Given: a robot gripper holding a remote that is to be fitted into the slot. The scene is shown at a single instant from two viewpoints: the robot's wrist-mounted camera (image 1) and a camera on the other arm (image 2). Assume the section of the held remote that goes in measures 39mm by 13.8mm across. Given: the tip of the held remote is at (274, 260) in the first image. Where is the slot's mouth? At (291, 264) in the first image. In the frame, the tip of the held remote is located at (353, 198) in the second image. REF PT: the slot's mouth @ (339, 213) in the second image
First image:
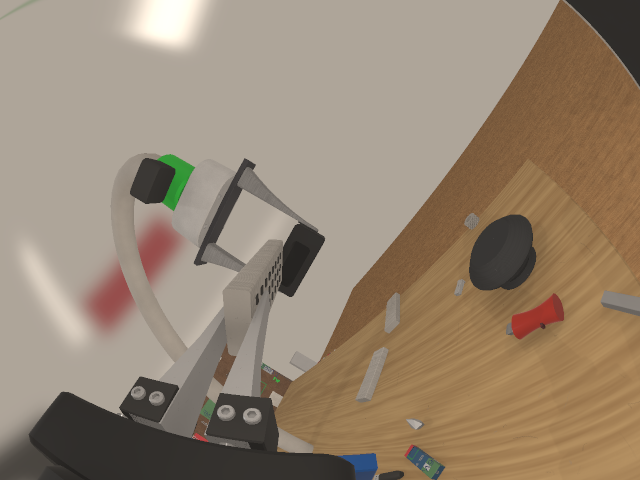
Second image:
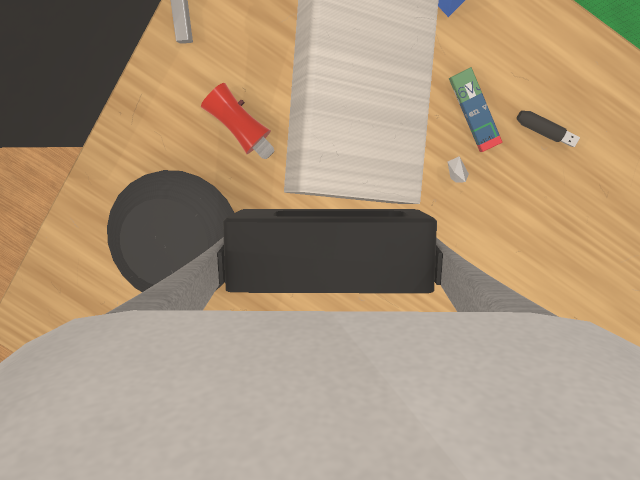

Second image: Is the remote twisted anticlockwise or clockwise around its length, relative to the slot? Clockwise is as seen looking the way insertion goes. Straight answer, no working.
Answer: anticlockwise
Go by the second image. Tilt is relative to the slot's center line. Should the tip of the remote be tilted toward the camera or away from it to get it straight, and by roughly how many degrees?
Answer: Away from the camera, 6.8°
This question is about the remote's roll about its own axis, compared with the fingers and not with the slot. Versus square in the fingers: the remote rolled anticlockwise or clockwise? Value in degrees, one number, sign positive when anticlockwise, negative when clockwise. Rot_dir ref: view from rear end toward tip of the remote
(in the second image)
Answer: -3.9
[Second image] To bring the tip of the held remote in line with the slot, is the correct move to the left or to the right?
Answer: left
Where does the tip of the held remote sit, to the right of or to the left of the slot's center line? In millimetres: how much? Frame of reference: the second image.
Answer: 4.0 mm right
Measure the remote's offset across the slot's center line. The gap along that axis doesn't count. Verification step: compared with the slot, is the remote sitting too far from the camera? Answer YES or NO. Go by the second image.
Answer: NO
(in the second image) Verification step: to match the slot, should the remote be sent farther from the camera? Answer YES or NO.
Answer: YES
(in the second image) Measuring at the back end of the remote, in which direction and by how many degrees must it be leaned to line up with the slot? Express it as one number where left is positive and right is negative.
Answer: +4.2°
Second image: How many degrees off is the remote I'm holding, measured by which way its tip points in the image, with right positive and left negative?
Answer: -4.2°
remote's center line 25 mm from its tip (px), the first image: (269, 269)
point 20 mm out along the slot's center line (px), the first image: (287, 268)
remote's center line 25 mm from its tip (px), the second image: (360, 110)
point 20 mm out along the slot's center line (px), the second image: (340, 150)
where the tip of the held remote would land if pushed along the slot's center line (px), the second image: (353, 218)
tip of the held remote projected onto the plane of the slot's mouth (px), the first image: (276, 259)
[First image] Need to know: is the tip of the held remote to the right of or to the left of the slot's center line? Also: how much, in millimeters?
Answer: 14.3 mm left
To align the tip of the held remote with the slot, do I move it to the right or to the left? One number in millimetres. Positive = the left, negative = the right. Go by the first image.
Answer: -14.3
